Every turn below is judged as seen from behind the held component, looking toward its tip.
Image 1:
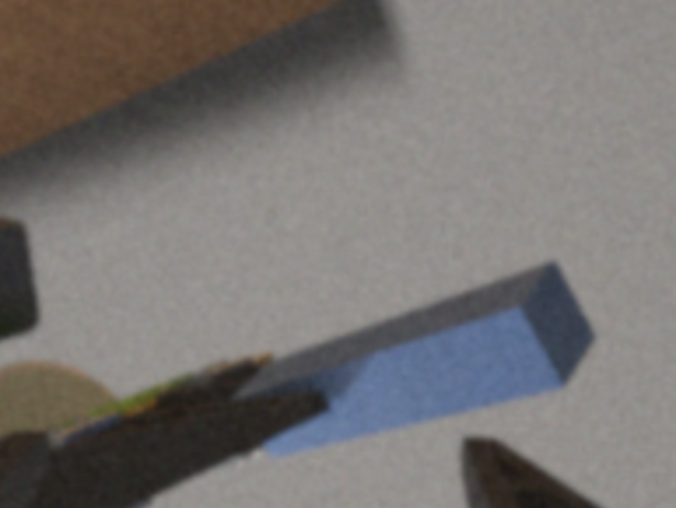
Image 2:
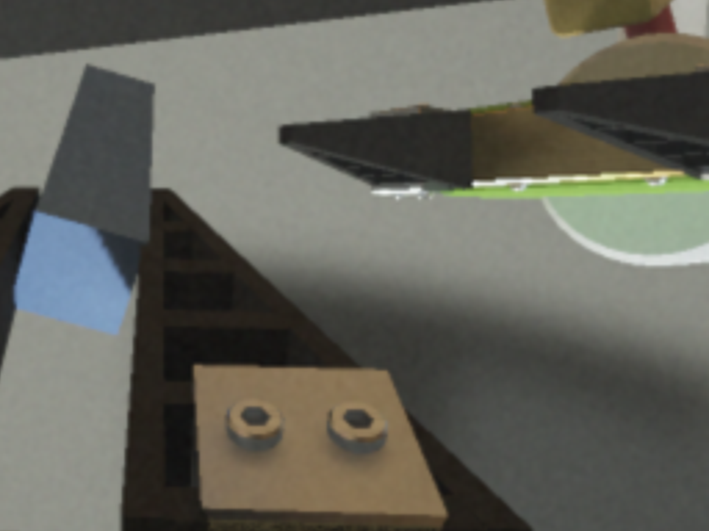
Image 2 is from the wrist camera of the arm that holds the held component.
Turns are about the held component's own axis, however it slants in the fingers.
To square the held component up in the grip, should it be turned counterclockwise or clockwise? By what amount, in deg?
16° counterclockwise
